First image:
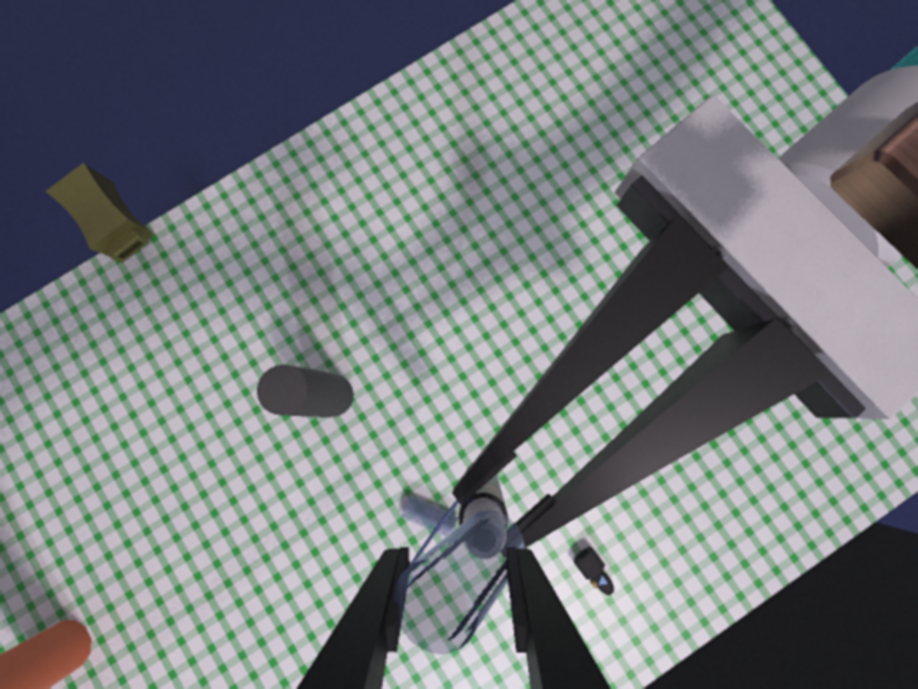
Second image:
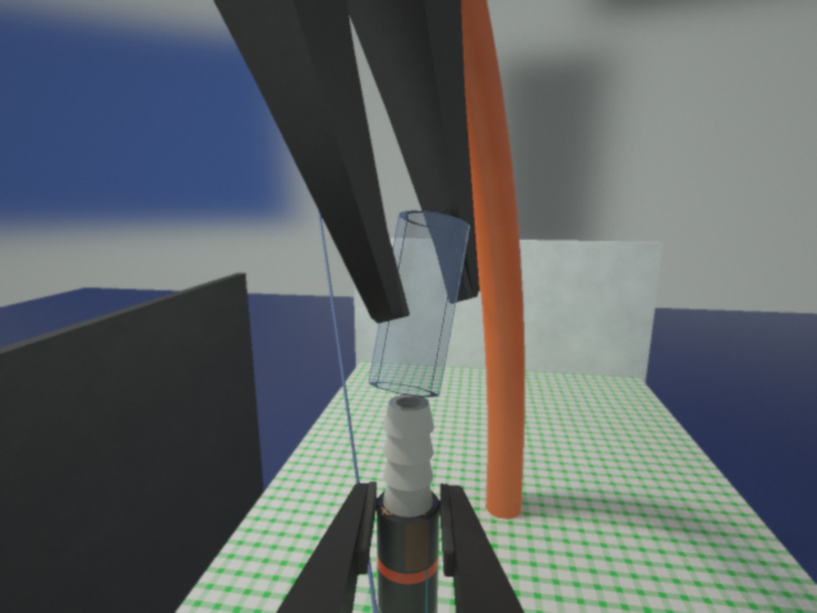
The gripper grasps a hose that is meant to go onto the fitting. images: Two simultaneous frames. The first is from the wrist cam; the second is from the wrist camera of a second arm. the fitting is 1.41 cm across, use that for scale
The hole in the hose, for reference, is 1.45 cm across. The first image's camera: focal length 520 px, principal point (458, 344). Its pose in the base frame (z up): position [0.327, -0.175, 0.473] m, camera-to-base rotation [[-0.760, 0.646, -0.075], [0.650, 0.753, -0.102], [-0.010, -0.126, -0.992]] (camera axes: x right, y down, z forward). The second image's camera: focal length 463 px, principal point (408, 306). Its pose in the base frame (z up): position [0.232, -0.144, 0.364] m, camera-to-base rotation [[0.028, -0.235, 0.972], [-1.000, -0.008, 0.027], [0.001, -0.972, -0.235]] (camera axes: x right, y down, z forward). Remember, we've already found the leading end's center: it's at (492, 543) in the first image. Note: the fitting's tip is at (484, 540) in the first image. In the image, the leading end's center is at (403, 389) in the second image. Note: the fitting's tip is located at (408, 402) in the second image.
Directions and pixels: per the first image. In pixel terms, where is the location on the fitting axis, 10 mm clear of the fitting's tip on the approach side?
(484, 549)
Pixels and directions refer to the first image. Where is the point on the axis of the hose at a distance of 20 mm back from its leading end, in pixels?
(471, 566)
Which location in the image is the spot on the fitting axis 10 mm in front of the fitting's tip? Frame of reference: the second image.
(409, 366)
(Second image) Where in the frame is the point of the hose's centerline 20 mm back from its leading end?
(417, 314)
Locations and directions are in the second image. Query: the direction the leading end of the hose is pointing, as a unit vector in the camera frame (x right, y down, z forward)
[-0.18, 0.98, -0.04]
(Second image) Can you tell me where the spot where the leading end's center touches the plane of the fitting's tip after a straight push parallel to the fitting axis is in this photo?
(403, 404)
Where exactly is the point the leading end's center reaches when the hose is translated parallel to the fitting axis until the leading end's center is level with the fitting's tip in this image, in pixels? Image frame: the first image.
(491, 539)
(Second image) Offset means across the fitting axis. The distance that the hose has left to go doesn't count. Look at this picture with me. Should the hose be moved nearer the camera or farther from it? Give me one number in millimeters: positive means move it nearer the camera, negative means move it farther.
-1.7 mm
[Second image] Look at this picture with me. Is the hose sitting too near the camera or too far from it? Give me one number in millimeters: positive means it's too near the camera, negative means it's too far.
+1.7 mm
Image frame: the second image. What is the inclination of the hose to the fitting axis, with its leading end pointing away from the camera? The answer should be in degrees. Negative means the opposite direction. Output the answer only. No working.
-14
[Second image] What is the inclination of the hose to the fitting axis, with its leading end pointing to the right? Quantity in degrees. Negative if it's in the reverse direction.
-10
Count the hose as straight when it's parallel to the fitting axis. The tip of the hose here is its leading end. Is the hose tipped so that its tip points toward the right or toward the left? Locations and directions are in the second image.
Its tip points toward the left.
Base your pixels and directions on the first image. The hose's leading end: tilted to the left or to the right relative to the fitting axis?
right
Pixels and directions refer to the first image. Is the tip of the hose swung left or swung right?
It's swung right.
